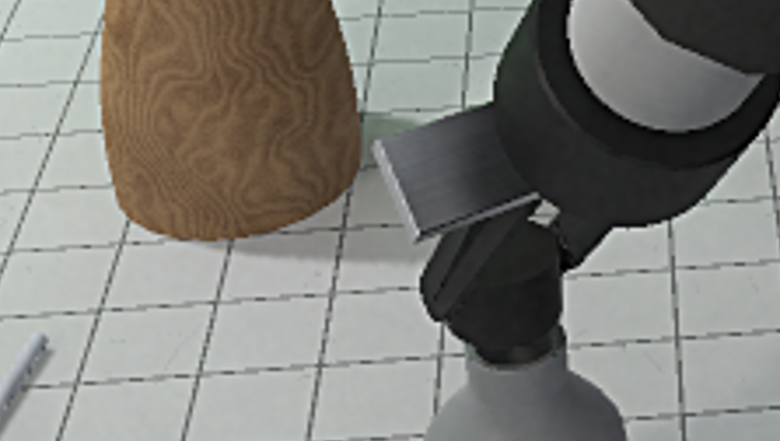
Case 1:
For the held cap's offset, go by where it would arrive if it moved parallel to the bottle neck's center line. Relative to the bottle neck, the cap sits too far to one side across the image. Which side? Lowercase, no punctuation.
left
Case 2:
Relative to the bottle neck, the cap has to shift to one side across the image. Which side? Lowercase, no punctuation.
right
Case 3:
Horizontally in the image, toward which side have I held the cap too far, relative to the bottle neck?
The left.
